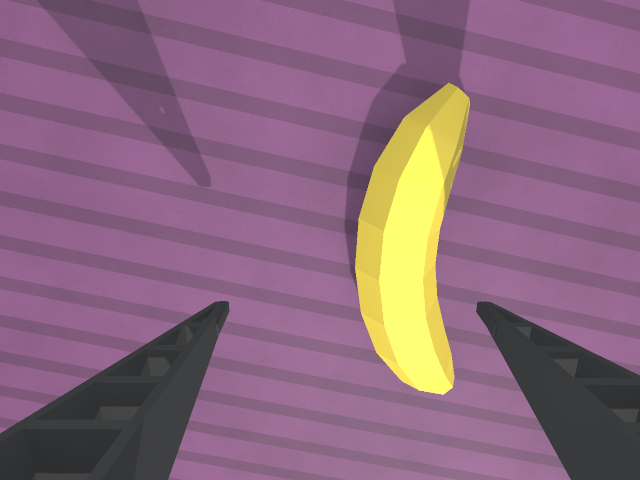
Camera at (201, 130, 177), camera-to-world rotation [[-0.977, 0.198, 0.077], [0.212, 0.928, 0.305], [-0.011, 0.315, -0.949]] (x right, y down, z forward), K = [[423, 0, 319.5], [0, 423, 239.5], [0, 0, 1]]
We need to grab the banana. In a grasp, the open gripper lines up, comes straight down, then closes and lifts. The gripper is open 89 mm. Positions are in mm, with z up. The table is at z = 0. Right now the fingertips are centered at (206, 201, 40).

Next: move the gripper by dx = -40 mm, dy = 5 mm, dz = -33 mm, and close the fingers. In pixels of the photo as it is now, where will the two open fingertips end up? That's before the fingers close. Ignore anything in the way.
(336, 263) and (544, 263)

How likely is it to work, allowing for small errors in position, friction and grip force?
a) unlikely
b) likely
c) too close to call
b
